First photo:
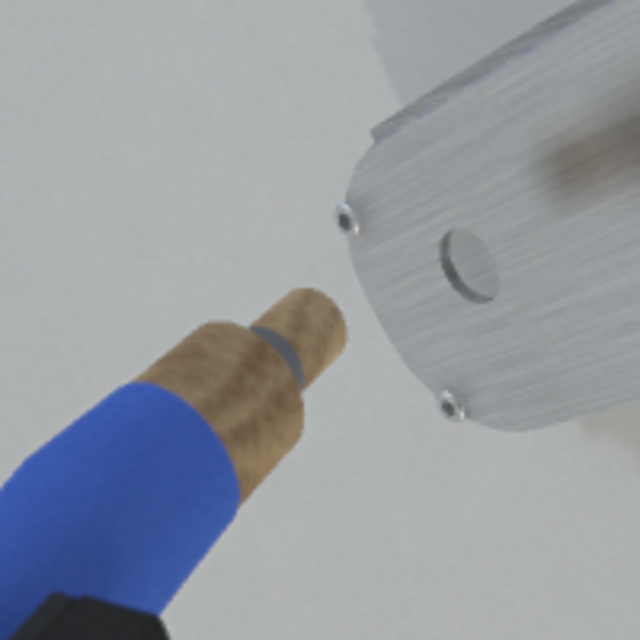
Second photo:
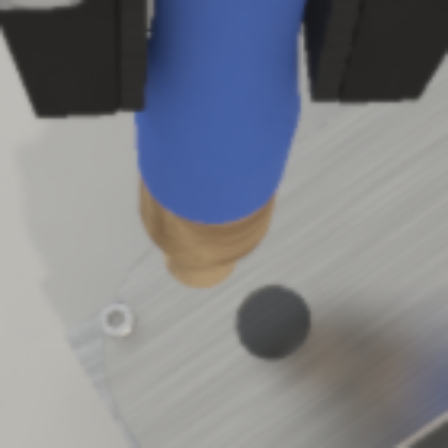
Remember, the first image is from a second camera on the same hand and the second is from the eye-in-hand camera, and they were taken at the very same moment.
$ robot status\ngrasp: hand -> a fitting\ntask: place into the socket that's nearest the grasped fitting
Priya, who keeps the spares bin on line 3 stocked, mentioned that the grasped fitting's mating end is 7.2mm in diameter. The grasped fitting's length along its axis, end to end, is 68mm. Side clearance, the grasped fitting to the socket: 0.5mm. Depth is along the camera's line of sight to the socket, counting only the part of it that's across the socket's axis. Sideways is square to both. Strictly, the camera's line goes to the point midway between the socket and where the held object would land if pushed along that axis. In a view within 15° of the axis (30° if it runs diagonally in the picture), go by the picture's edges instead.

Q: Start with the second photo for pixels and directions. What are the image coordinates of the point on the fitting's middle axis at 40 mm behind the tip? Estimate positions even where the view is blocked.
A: (220, 66)

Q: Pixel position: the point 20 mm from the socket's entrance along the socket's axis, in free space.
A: (224, 270)

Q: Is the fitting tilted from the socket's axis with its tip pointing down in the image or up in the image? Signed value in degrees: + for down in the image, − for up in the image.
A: 4.6

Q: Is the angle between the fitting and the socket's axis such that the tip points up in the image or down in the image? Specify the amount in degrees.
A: Down, 4.6°

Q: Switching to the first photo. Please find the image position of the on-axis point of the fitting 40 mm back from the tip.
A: (36, 595)

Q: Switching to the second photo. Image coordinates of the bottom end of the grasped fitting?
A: (200, 255)

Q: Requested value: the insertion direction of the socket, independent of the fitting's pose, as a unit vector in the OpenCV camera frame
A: [0.33, 0.37, 0.87]

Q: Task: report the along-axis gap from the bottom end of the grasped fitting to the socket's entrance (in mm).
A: 18.5 mm

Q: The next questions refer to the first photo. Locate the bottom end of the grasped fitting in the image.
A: (315, 323)

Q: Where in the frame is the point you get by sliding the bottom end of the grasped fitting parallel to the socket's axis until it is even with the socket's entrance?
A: (446, 240)

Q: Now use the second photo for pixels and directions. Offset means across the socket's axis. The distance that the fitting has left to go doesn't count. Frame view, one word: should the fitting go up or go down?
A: down

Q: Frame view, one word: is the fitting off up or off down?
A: up

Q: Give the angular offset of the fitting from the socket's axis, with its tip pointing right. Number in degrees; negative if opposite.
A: -17.9

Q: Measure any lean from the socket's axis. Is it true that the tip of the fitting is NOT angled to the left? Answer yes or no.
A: no

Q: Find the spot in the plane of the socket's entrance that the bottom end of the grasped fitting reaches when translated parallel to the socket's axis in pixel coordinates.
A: (246, 303)

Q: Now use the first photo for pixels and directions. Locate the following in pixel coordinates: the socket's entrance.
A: (469, 266)

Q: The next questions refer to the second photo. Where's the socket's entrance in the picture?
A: (272, 322)
